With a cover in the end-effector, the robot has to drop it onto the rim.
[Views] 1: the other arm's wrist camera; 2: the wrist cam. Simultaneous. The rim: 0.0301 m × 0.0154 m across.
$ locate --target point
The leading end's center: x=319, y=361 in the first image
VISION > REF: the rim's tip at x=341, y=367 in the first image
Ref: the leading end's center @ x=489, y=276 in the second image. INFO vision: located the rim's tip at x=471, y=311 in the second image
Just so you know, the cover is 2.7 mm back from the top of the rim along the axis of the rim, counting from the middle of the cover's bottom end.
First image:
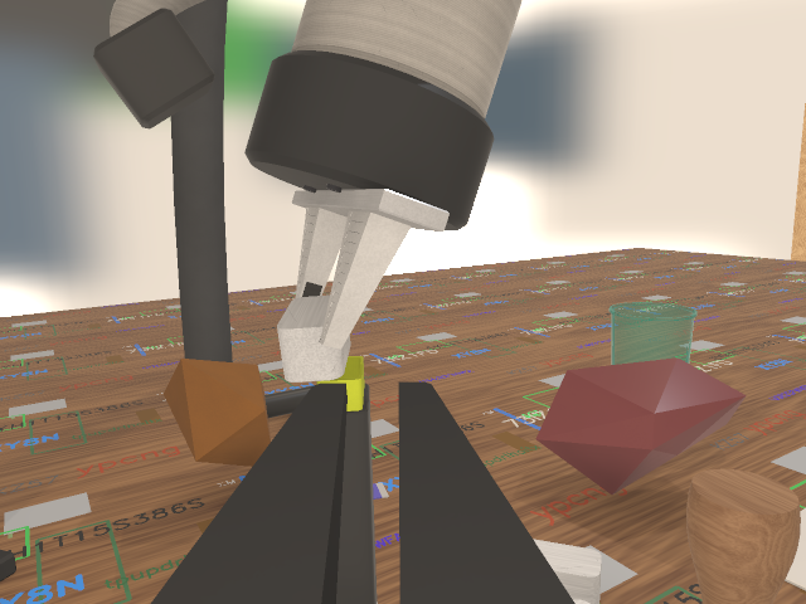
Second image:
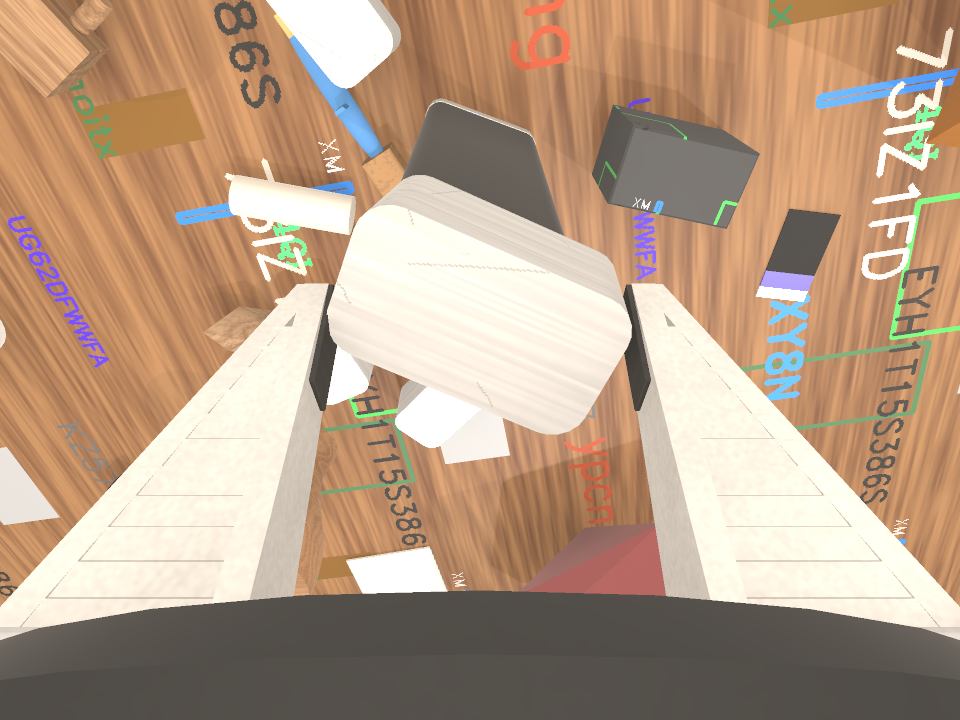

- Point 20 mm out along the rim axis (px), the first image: x=339, y=313
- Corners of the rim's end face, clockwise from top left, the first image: x=323, y=357, x=363, y=355, x=361, y=379, x=316, y=381
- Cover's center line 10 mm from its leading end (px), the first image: x=316, y=335
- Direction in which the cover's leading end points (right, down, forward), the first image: [0.08, 0.95, 0.31]
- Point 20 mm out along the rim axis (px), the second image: x=469, y=381
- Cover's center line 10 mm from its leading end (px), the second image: x=482, y=300
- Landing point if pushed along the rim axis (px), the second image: x=489, y=269
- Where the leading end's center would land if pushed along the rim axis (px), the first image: x=320, y=368
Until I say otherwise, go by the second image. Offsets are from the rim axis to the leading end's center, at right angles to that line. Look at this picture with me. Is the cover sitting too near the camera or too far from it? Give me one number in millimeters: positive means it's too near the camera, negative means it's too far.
+7.2 mm
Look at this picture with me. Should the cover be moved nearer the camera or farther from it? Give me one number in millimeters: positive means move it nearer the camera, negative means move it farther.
-7.2 mm
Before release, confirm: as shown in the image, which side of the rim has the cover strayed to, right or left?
Right
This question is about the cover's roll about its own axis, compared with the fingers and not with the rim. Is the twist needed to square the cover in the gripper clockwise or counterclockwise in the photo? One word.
counterclockwise
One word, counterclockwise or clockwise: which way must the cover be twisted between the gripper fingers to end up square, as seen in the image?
counterclockwise
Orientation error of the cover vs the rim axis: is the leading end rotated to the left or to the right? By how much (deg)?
6° right
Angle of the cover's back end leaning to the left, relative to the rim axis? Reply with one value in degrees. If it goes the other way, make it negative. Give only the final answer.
6
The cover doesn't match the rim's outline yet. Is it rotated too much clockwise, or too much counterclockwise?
It's rotated too much clockwise.
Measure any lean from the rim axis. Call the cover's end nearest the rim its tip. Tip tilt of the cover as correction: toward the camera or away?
As correction, the tip should be tilted 6° toward the camera.
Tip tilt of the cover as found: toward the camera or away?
As found, the tip is tilted 6° away from the camera.
